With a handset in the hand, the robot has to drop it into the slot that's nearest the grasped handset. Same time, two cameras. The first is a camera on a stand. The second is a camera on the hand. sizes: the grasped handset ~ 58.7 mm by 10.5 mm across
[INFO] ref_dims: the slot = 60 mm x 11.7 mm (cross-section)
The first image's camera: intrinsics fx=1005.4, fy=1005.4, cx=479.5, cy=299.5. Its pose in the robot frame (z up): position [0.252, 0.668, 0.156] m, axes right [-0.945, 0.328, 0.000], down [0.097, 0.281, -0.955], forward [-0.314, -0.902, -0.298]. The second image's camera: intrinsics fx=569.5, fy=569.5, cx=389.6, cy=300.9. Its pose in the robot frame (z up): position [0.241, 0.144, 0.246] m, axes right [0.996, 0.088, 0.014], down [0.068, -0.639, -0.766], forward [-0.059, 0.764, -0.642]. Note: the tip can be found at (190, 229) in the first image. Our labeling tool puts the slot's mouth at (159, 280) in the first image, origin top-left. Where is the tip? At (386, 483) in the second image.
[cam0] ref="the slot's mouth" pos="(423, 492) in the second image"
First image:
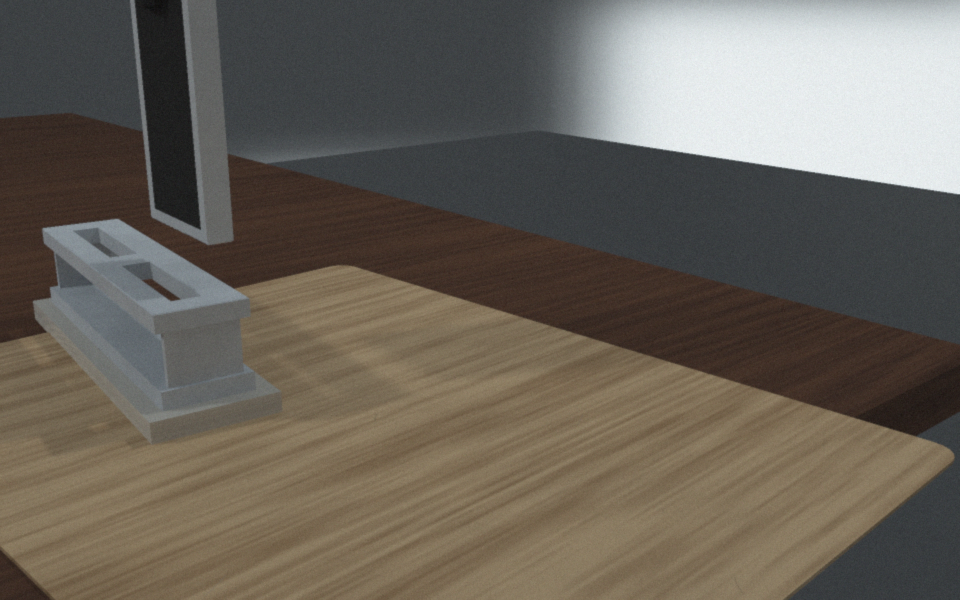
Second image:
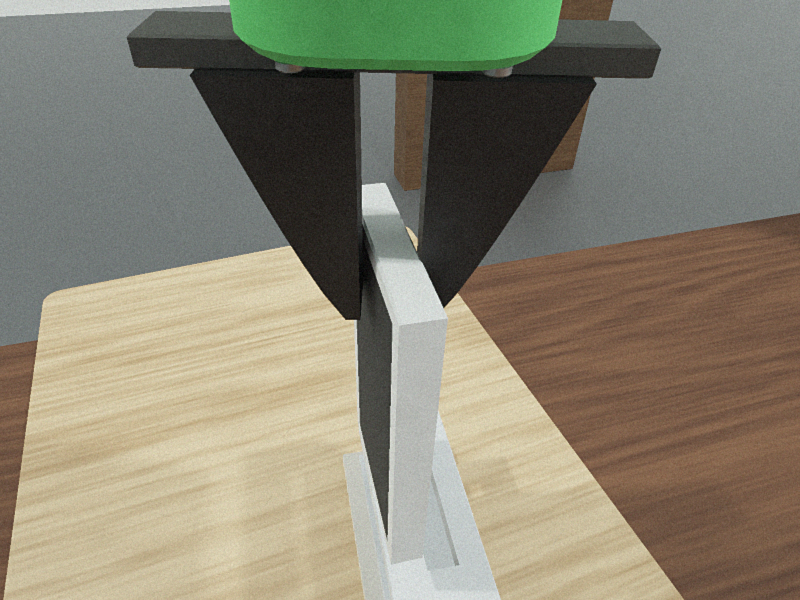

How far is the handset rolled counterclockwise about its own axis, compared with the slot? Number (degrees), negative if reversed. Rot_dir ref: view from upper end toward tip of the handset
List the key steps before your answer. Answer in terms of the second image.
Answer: Across its tip, its midline runs from (374, 485) to (398, 481)
Matched to the slot, that would run from (374, 485) to (399, 481)
So it's rolled about 2° counterclockwise
So: 2
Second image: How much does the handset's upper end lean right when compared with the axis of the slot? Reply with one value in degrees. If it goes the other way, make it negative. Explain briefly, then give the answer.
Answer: Tip at (386, 483)
50 mm back along its center line: (388, 391)
If it were straight, that would be at (388, 391)
The difference has a component of 0.0 px right
At about 3.27 px/mm, that's 0.0 / 3.27 = 0.0 mm
Its upper end leans asin(0.0 / 50) = 0° that way
So: 0
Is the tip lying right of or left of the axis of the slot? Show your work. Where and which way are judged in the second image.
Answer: Tip at (386, 483), slot at (423, 492)
Gap along the axis ≈ 17.5 mm
Pushed straight in, it lands at (386, 509)
Its miss has a component of 36.2 px left
Scale that way ≈ 2.59 px/mm
Offset = 36.2 / 2.59 = 14.0 mm
So: left
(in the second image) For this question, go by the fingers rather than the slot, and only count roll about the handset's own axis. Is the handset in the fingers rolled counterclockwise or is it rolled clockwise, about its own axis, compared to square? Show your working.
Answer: Across its tip, its midline runs from (374, 485) to (398, 481)
Square in the fingers, that would run from (374, 483) to (399, 483)
So it's rolled about 14° counterclockwise
So: counterclockwise
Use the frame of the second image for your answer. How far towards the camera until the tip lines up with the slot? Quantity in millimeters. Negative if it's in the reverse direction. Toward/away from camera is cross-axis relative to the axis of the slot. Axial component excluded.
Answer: -8.1
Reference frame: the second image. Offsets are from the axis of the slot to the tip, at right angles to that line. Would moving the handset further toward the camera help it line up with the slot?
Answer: No
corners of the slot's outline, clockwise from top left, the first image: (121, 265), (149, 261), (201, 295), (170, 301)
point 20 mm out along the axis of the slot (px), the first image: (154, 230)
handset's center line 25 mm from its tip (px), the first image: (185, 167)
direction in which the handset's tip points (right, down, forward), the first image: [0.00, 0.95, 0.30]
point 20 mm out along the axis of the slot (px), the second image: (426, 462)
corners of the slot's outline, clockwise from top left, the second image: (393, 433), (420, 429), (459, 565), (427, 571)
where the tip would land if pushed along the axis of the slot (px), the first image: (194, 271)
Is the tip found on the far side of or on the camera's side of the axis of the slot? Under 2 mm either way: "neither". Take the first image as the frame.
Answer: far side
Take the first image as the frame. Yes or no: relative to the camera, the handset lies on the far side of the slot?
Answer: Yes
